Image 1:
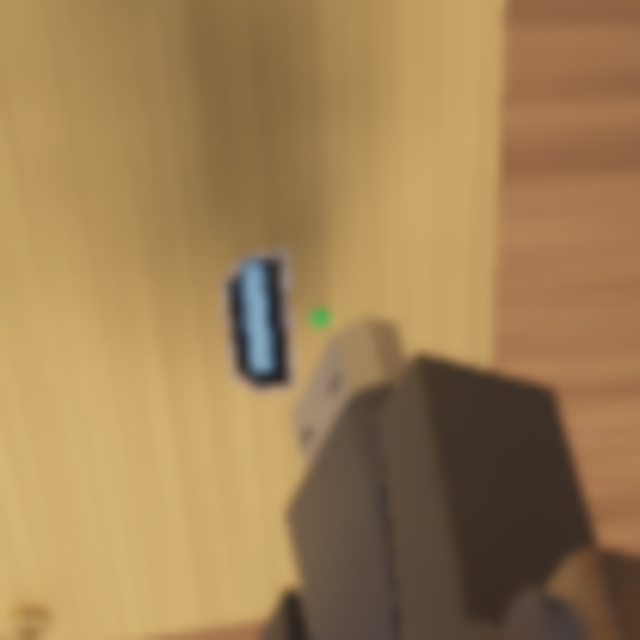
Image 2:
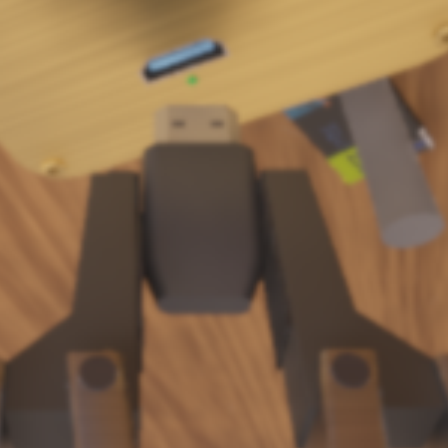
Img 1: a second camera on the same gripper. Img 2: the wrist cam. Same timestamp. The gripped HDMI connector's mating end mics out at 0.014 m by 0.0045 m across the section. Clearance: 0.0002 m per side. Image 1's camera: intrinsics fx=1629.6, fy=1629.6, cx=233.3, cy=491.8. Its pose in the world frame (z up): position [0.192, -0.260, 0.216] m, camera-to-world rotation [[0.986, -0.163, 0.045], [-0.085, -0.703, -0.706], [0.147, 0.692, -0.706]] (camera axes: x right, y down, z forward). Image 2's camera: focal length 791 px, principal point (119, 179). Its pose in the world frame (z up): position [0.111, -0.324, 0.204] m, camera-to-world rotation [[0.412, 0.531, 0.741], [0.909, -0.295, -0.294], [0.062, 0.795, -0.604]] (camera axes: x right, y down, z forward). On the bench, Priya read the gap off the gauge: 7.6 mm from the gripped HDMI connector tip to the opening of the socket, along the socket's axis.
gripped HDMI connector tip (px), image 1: (336, 376)
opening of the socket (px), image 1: (258, 326)
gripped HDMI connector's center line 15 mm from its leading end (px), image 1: (374, 517)
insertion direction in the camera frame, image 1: [-0.15, -0.69, 0.71]
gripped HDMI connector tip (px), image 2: (196, 112)
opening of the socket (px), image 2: (181, 59)
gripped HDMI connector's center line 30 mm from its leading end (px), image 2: (202, 272)
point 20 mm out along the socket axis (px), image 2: (196, 152)
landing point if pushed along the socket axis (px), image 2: (190, 79)
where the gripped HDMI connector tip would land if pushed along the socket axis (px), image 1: (319, 319)

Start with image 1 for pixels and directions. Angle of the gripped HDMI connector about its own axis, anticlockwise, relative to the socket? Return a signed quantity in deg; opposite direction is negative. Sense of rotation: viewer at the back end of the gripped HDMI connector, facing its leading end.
-24

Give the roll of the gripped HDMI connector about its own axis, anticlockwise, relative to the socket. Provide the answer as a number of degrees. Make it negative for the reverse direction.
-24

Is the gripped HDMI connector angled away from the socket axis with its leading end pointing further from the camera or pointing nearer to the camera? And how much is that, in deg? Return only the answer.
nearer, 5 degrees

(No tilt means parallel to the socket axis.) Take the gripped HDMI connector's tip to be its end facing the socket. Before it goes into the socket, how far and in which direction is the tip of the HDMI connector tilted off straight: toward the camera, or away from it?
5° toward the camera

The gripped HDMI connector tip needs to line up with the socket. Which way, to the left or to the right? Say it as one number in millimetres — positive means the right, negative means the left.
-5.1

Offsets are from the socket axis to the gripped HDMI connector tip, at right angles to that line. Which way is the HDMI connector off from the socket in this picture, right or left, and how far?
Right, 5.1 mm
